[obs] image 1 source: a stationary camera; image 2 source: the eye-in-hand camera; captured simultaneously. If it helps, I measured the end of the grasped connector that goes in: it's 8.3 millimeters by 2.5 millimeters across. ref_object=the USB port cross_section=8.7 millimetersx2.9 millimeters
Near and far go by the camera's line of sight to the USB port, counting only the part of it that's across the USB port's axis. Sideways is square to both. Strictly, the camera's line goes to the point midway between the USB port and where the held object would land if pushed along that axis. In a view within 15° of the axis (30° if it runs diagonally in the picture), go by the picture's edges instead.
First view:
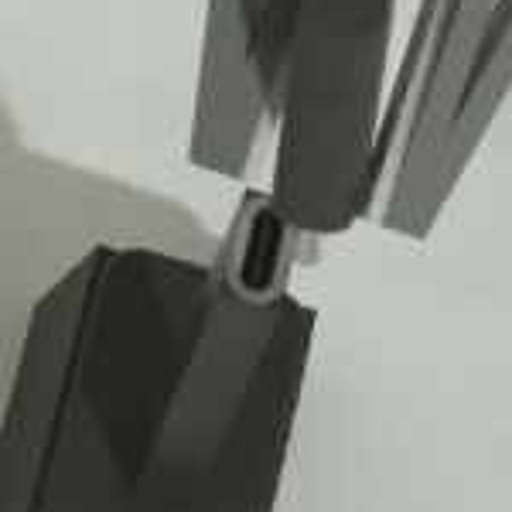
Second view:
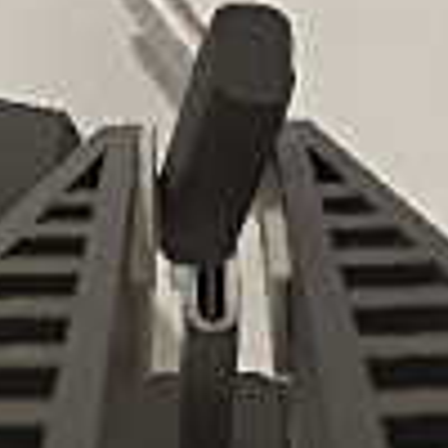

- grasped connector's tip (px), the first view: (312, 229)
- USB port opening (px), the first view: (262, 249)
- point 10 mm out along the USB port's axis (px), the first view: (288, 192)
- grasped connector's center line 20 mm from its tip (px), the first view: (333, 91)
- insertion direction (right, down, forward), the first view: [-0.13, 0.54, 0.84]
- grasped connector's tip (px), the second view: (181, 256)
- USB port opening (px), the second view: (211, 285)
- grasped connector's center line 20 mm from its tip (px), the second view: (220, 145)
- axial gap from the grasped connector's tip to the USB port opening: 5 mm
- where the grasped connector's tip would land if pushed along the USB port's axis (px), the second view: (180, 285)
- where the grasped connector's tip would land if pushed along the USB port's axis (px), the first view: (298, 259)
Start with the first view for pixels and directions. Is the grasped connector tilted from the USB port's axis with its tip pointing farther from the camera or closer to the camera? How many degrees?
1.5° closer
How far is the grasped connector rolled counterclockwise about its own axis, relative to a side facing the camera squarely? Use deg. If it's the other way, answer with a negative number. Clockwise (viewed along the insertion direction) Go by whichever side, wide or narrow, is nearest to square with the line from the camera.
-3.8
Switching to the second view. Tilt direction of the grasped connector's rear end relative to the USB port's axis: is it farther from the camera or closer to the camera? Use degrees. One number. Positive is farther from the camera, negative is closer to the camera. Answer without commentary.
-2.4
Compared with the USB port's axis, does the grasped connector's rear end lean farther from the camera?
no
